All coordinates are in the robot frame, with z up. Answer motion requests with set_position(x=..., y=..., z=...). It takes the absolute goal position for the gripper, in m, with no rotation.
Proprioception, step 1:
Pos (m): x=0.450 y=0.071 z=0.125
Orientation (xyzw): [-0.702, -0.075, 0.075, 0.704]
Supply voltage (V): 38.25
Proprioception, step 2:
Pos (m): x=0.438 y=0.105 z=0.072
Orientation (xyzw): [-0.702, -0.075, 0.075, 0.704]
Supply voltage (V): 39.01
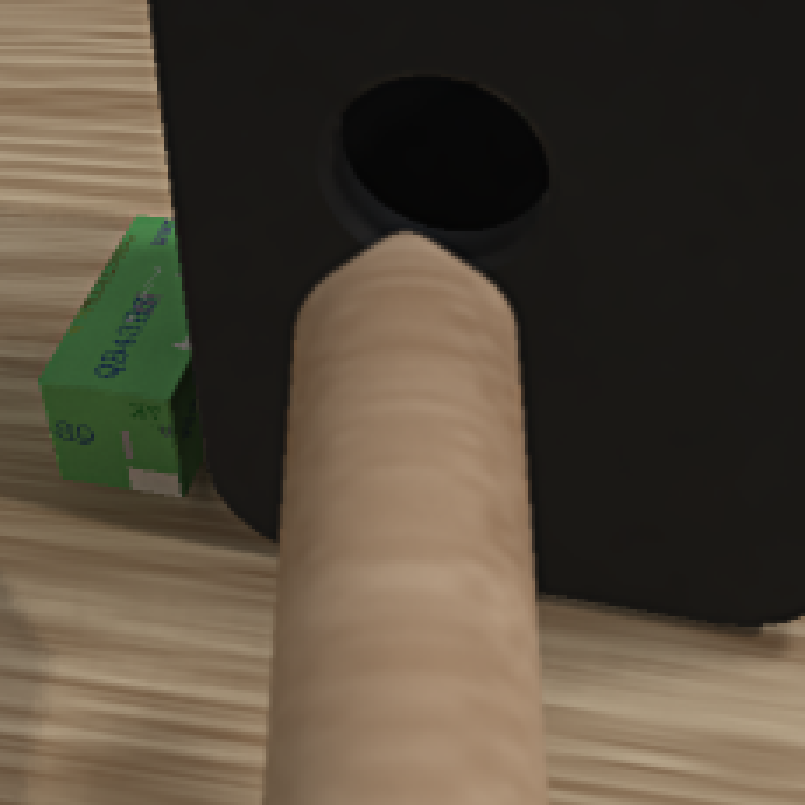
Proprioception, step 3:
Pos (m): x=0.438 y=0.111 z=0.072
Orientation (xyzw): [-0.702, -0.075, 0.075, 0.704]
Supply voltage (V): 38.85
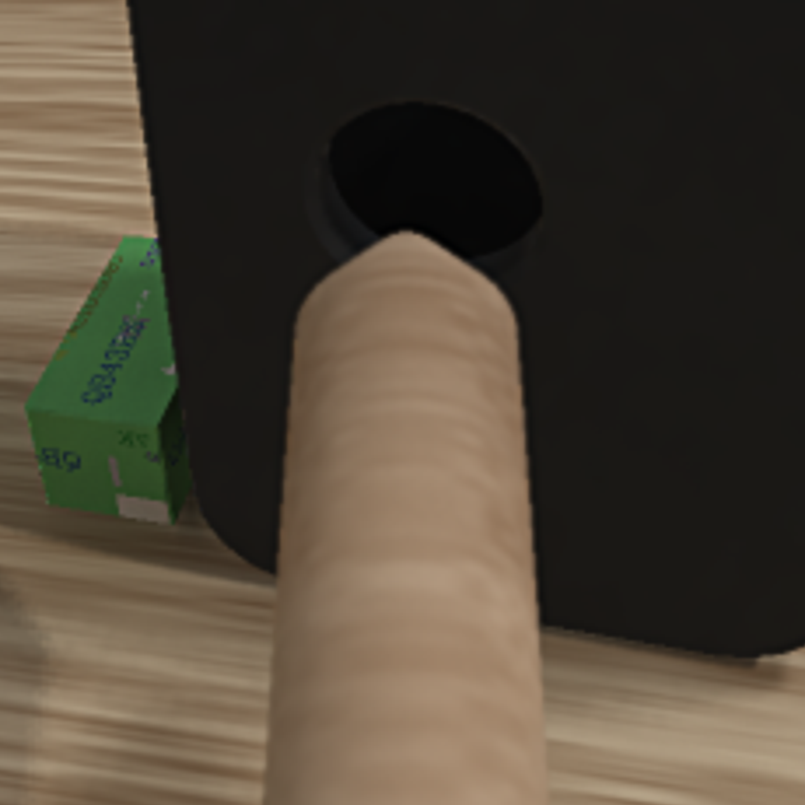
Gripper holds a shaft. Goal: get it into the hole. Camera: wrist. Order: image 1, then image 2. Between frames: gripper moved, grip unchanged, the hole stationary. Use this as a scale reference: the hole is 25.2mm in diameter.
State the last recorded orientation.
[-0.702, -0.075, 0.075, 0.704]
